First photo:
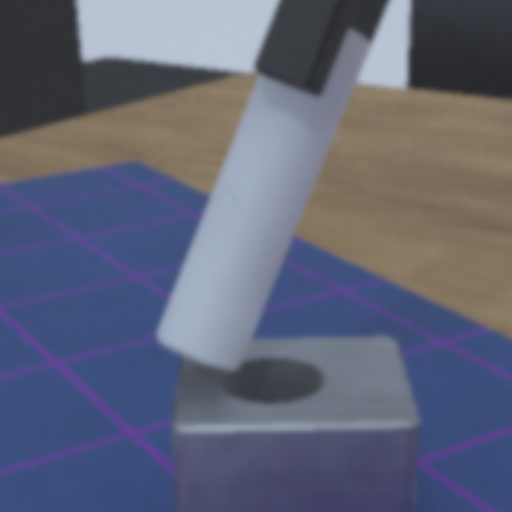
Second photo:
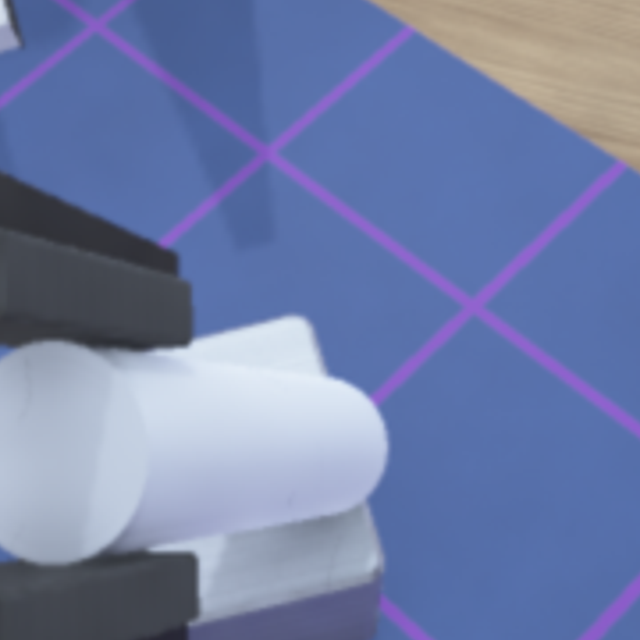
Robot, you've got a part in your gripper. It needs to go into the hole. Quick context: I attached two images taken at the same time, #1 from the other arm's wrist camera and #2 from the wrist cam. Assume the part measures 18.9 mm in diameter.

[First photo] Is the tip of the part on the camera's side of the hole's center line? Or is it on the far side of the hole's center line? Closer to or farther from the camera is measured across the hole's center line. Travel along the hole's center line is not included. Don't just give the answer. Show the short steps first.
The first photo: tip at (196, 355), hole at (271, 379)
The second photo: tip at (322, 446), hole at (207, 462)
Let g be the gap along the axis, d the offset away from the first photo's camera, and s the offset to the right in the first photo
s ≈ -16.0 mm
In the first photo it looks 5.4 mm out along the axis: 0.9 g + 0.44 d + 0.02 s = 5.4
In the second photo it looks -1.7 mm out along the axis: 0.4 g - 0.92 d - 0.02 s = -1.7
Solving: g = 4.4 mm, d = 4.1 mm
Final answer: Far side

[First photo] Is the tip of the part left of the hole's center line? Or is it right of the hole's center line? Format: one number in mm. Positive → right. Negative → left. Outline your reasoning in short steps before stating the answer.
Tip at (196, 355), hole at (271, 379)
Gap along the axis ≈ 4.3 mm
Pushed straight in, it lands at (196, 373)
Its miss has a component of 74.6 px left
Scale that way ≈ 4.68 px/mm
Offset = 74.6 / 4.68 = 15.9 mm
Final answer: -15.9

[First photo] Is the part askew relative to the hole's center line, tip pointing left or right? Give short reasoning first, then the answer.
Tip at (196, 355)
50 mm back along its center line: (286, 132)
If it were straight, that would be at (184, 118)
The difference has a component of 101.5 px right
At about 5.01 px/mm, that's 101.5 / 5.01 = 20.3 mm
Its top leans asin(20.3 / 50) = 24° that way, so its tip points left
Final answer: Left

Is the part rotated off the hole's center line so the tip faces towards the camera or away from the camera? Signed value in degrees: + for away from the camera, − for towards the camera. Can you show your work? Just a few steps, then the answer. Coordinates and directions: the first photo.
If it were straight, the part would be seen about 66° from end-on
It's seen about 83° from end-on
Its top leans 83 - 66 = 17° away from the camera, so its tip points towards the camera
Final answer: -17
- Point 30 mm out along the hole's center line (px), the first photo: (270, 244)
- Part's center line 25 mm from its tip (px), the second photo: (255, 447)
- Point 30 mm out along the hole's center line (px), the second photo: (183, 366)
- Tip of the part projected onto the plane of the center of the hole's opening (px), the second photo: (322, 458)

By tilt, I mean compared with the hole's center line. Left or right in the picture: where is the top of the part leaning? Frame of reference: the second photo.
Left
